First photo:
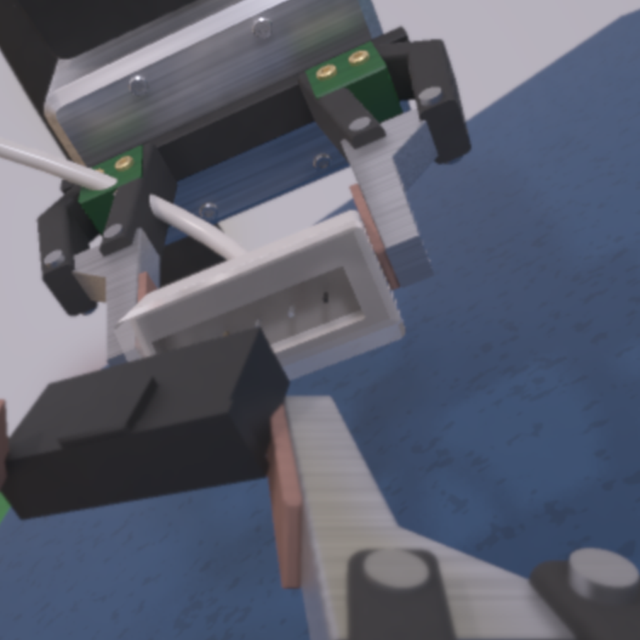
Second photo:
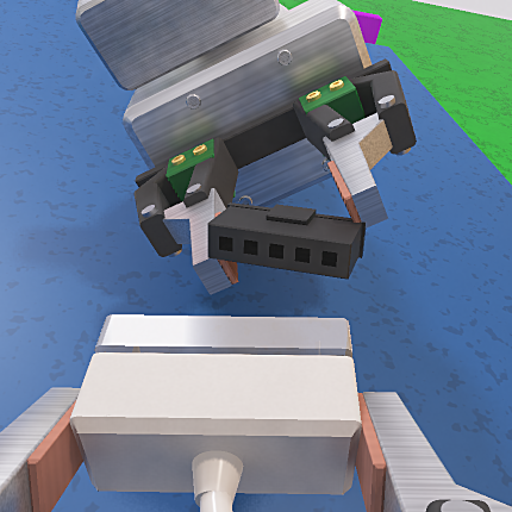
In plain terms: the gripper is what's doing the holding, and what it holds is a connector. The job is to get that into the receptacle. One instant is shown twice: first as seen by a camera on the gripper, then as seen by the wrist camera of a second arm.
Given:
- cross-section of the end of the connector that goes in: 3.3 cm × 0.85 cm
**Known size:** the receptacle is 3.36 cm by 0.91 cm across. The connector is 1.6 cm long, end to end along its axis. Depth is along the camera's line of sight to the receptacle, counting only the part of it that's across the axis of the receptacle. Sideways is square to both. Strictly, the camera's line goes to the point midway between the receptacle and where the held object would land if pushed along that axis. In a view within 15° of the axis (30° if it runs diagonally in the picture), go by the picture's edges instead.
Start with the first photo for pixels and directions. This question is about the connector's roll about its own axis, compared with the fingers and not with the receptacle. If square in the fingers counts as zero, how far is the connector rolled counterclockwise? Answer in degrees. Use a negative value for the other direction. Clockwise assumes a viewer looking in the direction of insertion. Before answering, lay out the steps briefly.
Across its leading end, its midline runs from [147, 355] to [178, 406]
Square in the fingers, that would run from [162, 355] to [164, 406]
So it's rolled about 28° counterclockwise
Answer: 28

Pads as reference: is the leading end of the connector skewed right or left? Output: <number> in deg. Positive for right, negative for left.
17

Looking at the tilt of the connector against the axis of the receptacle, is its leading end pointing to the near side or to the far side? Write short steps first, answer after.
Leading end at [163, 381]
10 mm back along its center line: [135, 433]
If it were straight, that would be at [145, 408]
The difference has a component of 29.5 px to the far side
At about 7.91 px/mm, that's 29.5 / 7.91 = 3.7 mm
Its back end leans asin(3.7 / 10) = 22° that way, so its leading end points to the near side
Answer: Near side
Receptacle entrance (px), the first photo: [255, 330]
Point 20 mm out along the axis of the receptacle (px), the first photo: [242, 368]
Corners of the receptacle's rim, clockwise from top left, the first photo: [151, 342], [342, 265], [365, 318], [173, 392]
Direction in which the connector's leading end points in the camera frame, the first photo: [0.29, -0.47, 0.84]
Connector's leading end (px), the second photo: [276, 251]
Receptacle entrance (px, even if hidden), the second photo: [229, 353]
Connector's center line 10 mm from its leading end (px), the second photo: [288, 236]
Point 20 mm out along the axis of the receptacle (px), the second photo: [236, 286]
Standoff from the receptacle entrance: 27.6 mm
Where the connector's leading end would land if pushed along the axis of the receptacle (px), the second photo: [274, 339]
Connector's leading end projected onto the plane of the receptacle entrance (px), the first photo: [198, 327]
